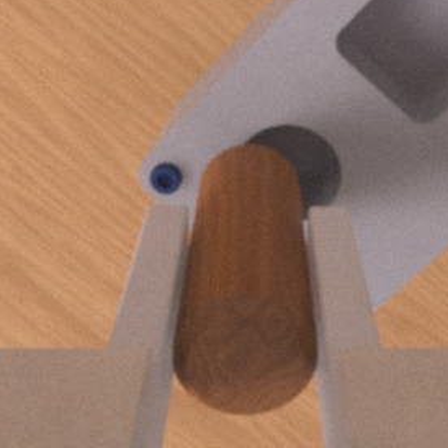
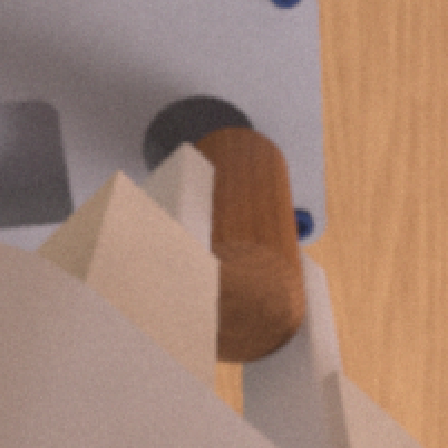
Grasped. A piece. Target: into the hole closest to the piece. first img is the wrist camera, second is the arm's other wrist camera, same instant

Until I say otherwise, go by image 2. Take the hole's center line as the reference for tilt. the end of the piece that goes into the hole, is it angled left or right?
right
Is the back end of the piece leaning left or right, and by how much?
Left, 3°
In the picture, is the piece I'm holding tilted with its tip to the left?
No
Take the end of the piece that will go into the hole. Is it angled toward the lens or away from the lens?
Away from the lens
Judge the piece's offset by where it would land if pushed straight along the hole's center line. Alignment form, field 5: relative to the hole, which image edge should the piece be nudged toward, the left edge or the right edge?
Left edge
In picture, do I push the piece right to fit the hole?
No
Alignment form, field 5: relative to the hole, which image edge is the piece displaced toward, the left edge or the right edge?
Right edge
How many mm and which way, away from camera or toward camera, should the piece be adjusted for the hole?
5 mm toward the camera.
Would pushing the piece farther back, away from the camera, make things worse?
Yes
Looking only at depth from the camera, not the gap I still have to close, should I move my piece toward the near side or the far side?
Toward the near side.
